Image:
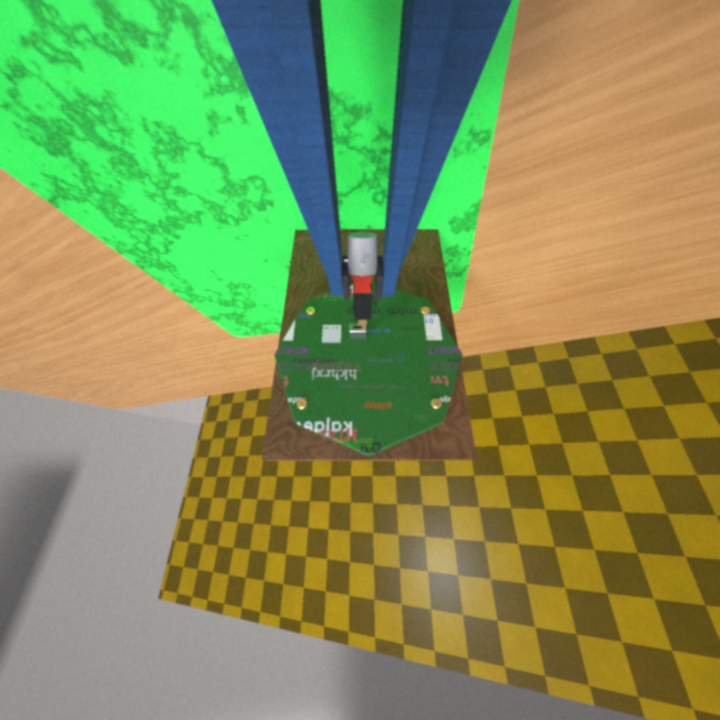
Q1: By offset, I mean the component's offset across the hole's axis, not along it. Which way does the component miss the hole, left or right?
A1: right

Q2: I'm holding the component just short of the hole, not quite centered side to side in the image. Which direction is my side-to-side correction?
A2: Leftward.

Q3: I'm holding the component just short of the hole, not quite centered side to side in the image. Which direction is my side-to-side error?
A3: Rightward.

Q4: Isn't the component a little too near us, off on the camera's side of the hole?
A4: No
